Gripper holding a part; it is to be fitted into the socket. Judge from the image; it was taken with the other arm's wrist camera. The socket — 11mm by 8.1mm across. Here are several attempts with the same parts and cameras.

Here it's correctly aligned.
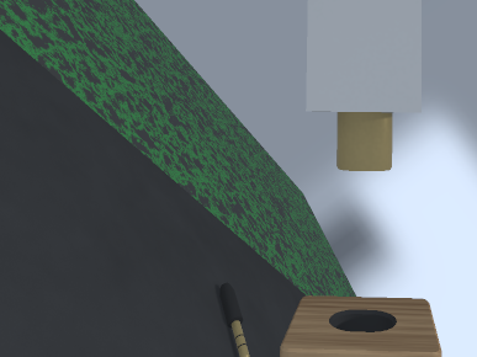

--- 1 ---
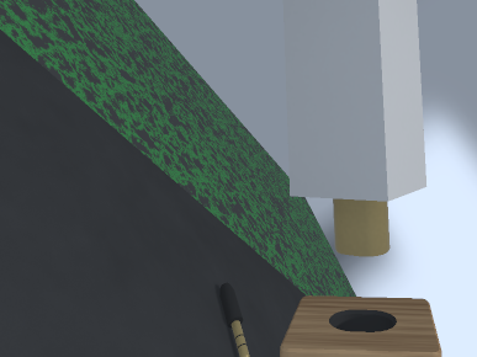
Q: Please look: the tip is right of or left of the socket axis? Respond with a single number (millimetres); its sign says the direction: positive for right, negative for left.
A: -0.2

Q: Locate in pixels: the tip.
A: (362, 250)

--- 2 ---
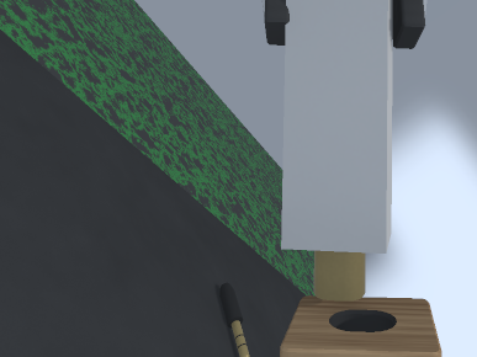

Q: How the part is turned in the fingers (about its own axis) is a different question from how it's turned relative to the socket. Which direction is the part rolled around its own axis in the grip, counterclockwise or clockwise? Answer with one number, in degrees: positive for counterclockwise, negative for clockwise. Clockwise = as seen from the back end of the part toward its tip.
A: -14

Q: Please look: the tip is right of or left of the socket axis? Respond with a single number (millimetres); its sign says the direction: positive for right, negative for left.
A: -4.5

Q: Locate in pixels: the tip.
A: (339, 294)

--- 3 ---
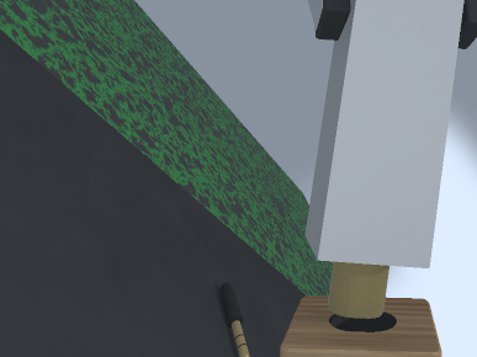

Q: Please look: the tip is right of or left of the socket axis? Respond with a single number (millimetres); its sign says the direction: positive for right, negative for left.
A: -1.4

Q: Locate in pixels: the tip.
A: (355, 310)

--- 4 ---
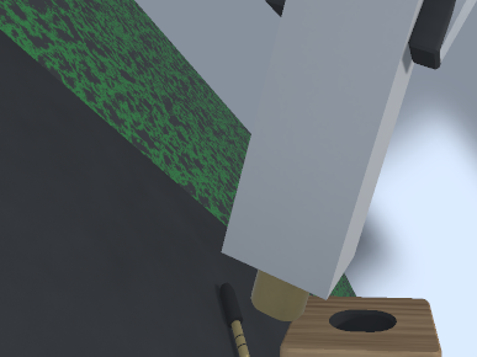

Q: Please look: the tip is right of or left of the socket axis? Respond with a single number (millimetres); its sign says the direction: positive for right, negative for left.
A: -15.5

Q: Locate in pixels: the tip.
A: (277, 304)

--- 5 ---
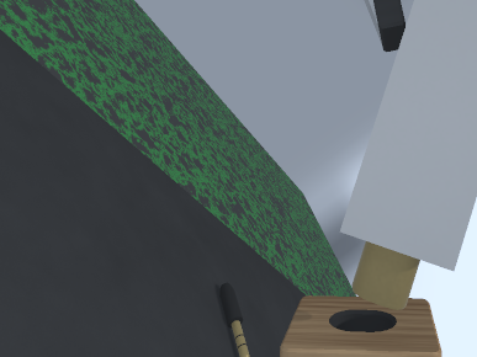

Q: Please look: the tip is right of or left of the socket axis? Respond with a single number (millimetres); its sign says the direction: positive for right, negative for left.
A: +2.7

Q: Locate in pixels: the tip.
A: (378, 297)

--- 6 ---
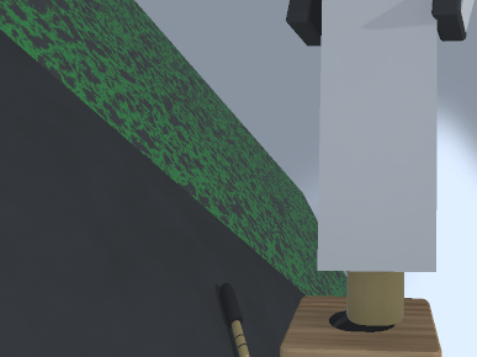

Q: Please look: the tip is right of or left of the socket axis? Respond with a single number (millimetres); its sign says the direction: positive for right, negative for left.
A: +2.2

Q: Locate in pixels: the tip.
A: (375, 316)

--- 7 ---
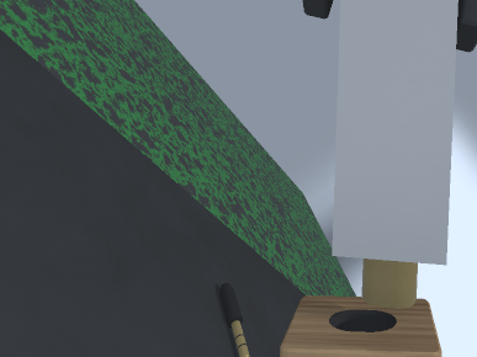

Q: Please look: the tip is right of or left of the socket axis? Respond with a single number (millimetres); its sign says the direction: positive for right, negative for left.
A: +4.7

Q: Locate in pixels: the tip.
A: (388, 298)
